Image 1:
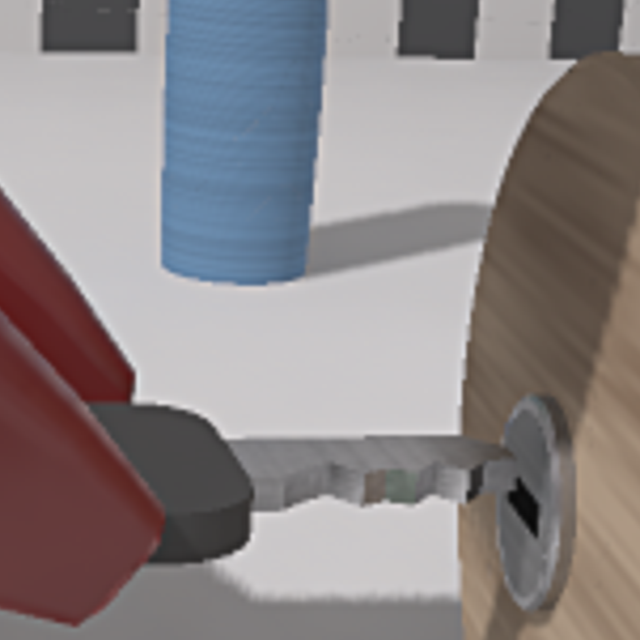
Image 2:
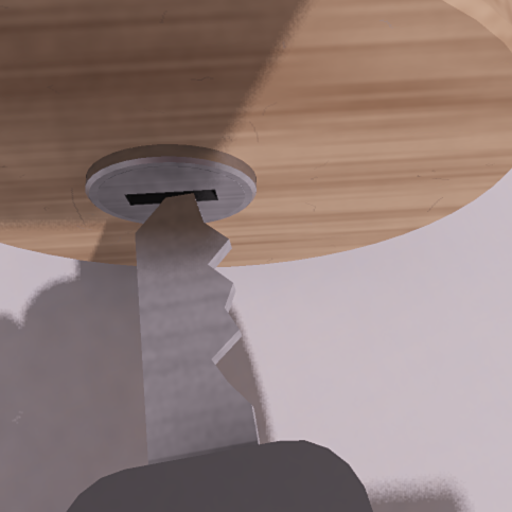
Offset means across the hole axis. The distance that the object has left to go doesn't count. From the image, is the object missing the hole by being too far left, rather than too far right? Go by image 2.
No

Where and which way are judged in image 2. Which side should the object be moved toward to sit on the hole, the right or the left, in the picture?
left

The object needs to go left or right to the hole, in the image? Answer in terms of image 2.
Left

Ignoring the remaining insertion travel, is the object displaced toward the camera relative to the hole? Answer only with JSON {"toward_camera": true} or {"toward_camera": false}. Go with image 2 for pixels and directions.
{"toward_camera": true}

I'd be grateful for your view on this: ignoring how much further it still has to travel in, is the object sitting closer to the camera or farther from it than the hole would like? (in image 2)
closer

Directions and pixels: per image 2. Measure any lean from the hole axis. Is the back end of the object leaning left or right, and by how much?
Right, 6°

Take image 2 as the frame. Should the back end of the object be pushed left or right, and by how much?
Left, 6°

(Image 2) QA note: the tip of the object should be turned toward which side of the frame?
Right
